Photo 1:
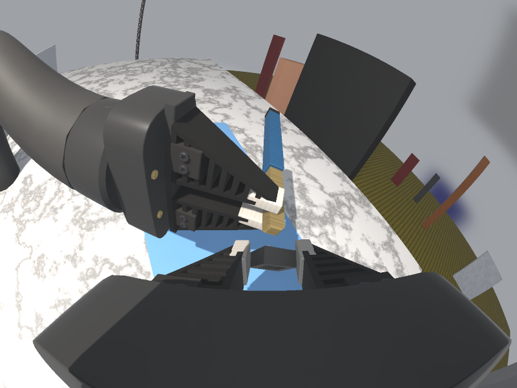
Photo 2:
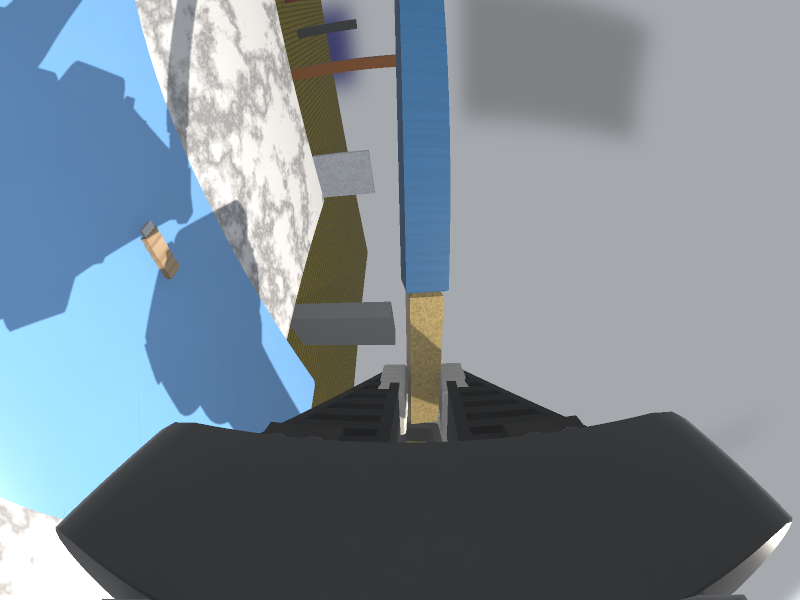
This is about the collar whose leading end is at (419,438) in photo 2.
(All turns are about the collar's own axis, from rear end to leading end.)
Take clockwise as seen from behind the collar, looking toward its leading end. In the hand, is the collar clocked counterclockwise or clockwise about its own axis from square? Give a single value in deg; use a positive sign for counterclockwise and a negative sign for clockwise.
-28
